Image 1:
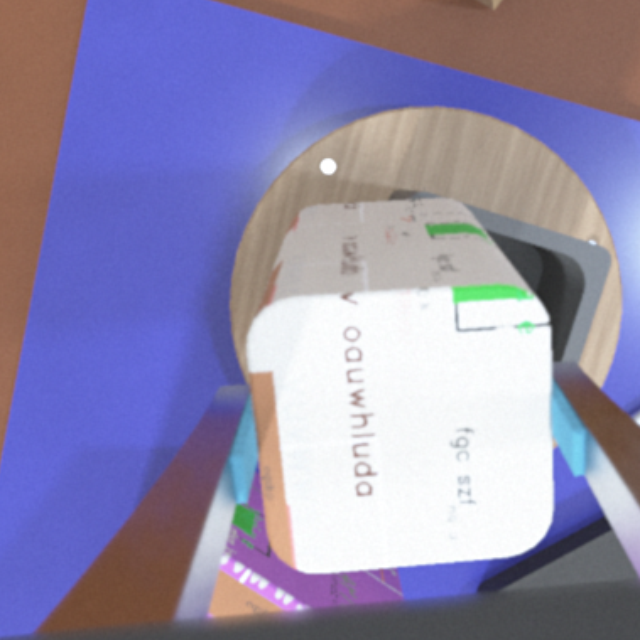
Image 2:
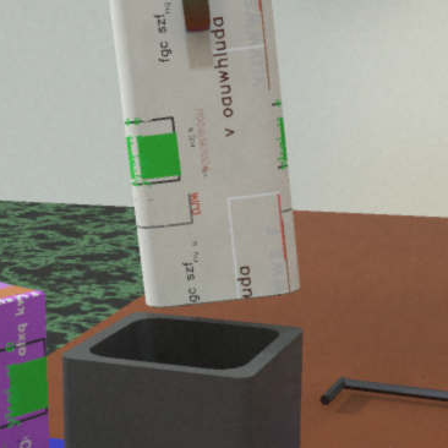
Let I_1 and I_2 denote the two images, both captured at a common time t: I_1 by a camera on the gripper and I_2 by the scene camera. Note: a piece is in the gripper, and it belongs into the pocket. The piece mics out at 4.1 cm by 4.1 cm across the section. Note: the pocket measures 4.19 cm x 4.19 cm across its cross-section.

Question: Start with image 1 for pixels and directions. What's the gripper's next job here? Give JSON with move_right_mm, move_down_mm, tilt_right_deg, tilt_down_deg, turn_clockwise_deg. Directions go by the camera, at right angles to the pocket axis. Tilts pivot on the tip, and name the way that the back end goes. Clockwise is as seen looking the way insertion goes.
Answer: {"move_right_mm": 23.9, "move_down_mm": 8.4, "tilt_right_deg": 2, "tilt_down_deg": -7, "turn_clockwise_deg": 20}
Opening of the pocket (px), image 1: (484, 322)
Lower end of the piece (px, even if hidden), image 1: (386, 293)
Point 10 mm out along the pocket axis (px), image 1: (492, 328)
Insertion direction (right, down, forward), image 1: [-0.14, -0.18, 0.97]
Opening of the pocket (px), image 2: (186, 341)
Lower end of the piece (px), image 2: (221, 287)
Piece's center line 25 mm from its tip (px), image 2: (211, 198)
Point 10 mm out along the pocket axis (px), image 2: (186, 304)
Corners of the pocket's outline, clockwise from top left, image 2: (79, 354), (142, 315), (286, 329), (237, 372)
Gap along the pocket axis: 9.1 mm
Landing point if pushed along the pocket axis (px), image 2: (221, 319)
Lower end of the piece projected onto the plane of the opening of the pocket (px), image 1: (383, 288)
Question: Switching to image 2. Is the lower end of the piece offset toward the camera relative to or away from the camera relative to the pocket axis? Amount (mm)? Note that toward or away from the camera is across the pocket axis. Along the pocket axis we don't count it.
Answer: 23.5 mm away
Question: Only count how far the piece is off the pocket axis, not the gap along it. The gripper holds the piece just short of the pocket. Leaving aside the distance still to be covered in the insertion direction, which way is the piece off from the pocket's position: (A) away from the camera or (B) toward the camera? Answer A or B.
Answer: A
